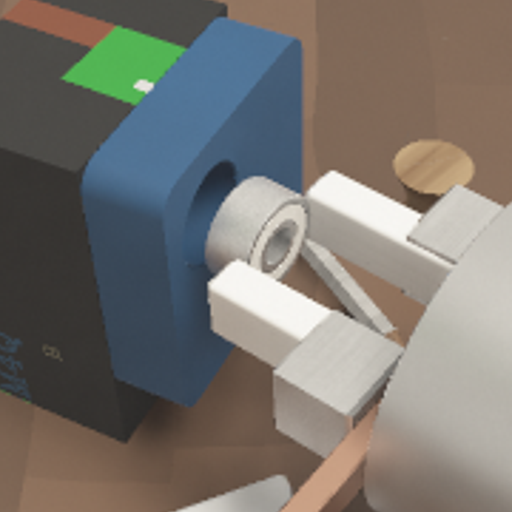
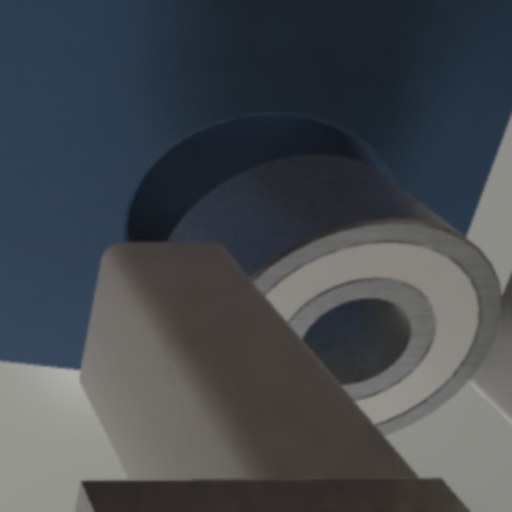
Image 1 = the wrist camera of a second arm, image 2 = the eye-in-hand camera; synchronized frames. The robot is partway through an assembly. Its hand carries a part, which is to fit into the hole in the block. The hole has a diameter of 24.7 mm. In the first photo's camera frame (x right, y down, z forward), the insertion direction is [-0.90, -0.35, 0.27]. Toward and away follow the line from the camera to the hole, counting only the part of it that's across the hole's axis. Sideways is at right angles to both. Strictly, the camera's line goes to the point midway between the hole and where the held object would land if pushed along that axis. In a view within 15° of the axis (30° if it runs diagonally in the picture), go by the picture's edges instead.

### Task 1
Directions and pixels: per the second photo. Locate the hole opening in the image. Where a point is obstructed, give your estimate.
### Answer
(257, 225)

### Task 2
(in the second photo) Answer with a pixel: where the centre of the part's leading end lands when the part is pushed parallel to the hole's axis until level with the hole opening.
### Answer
(259, 224)

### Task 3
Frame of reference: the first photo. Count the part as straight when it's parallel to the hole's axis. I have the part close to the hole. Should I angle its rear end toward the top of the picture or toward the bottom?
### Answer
Top

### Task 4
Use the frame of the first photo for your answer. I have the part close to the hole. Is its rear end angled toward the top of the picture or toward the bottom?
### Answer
Bottom

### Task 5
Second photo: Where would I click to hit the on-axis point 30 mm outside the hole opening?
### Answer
(393, 449)

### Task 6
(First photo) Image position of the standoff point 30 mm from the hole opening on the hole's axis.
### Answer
(332, 257)

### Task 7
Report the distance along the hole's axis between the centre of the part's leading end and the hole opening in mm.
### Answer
7 mm

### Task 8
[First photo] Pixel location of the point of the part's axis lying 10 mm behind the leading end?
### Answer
(275, 244)

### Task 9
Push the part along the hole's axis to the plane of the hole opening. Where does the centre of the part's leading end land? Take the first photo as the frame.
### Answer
(210, 215)

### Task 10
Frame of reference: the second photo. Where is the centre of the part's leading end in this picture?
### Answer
(284, 266)

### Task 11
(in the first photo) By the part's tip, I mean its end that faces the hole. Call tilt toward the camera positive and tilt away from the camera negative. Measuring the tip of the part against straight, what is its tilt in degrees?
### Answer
-7°

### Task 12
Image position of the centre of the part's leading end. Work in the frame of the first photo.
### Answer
(239, 225)

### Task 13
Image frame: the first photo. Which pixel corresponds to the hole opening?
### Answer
(211, 214)

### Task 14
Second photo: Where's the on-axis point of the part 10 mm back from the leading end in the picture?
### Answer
(349, 336)

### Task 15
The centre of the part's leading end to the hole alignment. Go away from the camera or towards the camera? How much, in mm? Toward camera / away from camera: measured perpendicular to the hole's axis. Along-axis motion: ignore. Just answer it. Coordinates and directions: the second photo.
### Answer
0 mm

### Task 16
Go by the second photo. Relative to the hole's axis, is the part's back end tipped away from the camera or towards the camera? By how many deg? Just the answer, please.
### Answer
away, 6°

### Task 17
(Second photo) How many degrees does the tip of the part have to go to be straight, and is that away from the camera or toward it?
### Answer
6°, away from the camera

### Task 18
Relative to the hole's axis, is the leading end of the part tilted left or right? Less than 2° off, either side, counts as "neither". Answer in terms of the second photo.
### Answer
left

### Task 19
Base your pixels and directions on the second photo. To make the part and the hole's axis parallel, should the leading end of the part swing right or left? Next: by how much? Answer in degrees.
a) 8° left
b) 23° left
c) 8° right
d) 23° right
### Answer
c
